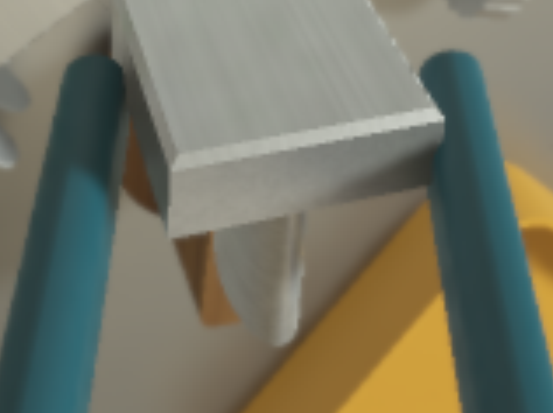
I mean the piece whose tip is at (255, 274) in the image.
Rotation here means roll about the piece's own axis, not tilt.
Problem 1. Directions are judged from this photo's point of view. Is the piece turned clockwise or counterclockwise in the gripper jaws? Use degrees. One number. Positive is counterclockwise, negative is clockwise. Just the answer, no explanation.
17
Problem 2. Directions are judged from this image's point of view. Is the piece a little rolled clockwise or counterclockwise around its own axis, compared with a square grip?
counterclockwise
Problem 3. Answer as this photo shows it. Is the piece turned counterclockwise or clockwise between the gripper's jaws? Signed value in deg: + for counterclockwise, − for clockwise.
17
